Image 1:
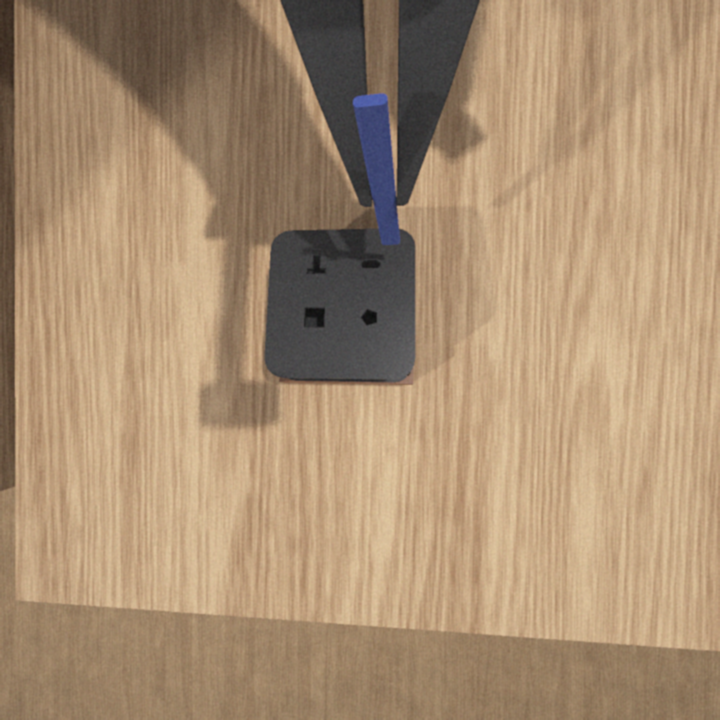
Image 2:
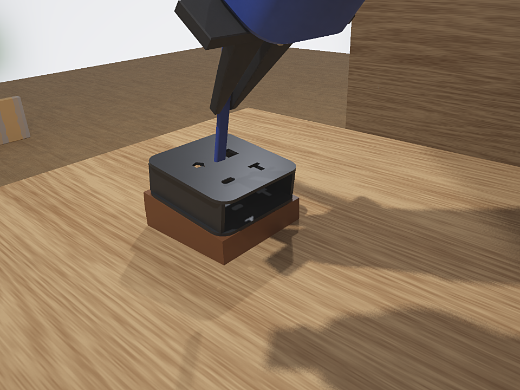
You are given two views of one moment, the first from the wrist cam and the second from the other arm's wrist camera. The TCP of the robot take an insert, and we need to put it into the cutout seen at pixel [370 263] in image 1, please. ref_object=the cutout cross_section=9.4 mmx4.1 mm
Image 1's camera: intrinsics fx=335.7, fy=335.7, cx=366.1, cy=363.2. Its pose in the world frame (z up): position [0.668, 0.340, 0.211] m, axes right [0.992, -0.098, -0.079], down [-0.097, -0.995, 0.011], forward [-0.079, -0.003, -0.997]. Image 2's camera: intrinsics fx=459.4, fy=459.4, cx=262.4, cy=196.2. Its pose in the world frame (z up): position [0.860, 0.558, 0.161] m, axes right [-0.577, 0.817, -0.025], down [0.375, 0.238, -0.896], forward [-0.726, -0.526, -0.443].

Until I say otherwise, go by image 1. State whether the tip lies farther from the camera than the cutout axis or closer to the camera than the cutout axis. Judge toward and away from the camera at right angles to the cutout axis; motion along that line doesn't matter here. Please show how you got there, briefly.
Image 1: tip at (390, 241), cutout at (370, 263)
Image 2: tip at (219, 160), cutout at (228, 180)
Let g be the gap along the axis, d the offset away from image 1's camera, and s the offset to the right in image 1
s ≈ 10.2 mm
In image 1 it looks 7.8 mm out along the axis: 0.4 g + 0.91 d - 0.07 s = 7.8
In image 2 it looks 11.7 mm out along the axis: 0.87 g - 0.31 d - 0.38 s = 11.7
Solving: g = 18.4 mm, d = 1.3 mm
Answer: farther

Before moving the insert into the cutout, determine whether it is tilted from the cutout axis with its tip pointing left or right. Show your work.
Tip at (390, 241)
50 mm back along its center line: (378, 160)
If it were straight, that would be at (389, 160)
The difference has a component of 10.9 px left
At about 3.41 px/mm, that's 10.9 / 3.41 = 3.2 mm
Its tail end leans asin(3.2 / 50) = 4° that way, so its tip points right
Answer: right

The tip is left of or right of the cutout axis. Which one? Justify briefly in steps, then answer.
Tip at (390, 241), cutout at (370, 263)
Gap along the axis ≈ 18.3 mm
Pushed straight in, it lands at (390, 259)
Its miss has a component of 20.6 px right
Scale that way ≈ 2.02 px/mm
Offset = 20.6 / 2.02 = 10.2 mm
Answer: right

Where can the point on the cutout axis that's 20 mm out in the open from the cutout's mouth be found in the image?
(367, 245)

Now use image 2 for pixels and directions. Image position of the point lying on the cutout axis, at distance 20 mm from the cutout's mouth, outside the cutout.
(229, 151)

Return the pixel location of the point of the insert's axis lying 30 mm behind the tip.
(223, 110)

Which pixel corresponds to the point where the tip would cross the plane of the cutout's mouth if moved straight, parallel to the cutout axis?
(219, 187)
